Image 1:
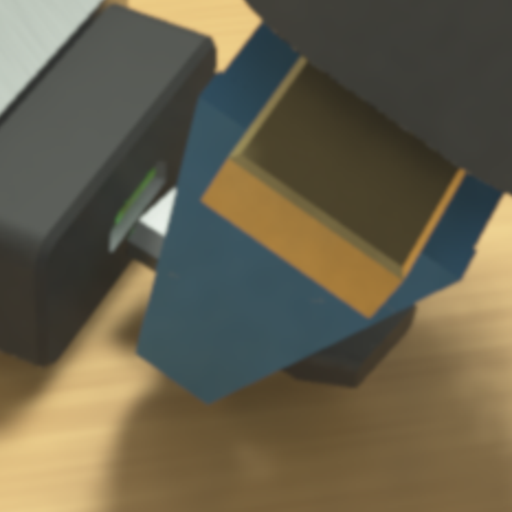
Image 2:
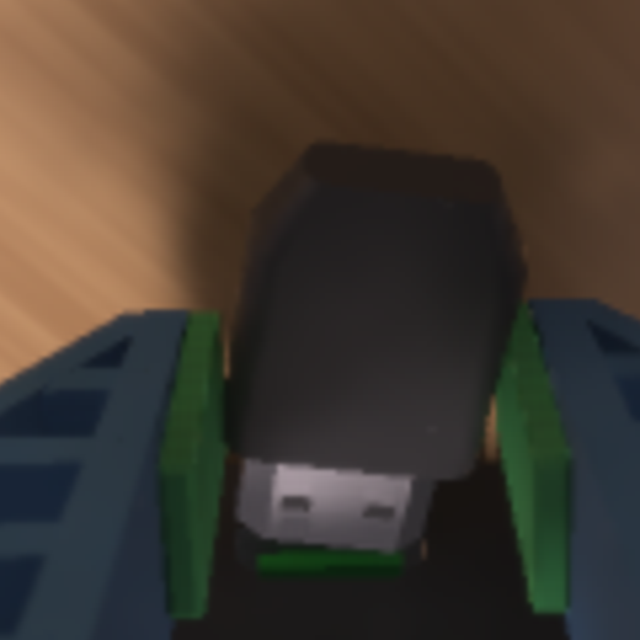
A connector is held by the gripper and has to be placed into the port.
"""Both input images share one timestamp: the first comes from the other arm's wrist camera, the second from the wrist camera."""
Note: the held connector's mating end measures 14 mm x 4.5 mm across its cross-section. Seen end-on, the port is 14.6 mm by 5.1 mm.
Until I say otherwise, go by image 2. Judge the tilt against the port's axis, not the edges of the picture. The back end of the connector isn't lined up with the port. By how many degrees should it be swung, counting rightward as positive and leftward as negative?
-11°
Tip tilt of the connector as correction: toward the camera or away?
As correction, the tip should be tilted 3° away from the camera.
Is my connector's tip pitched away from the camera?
No.
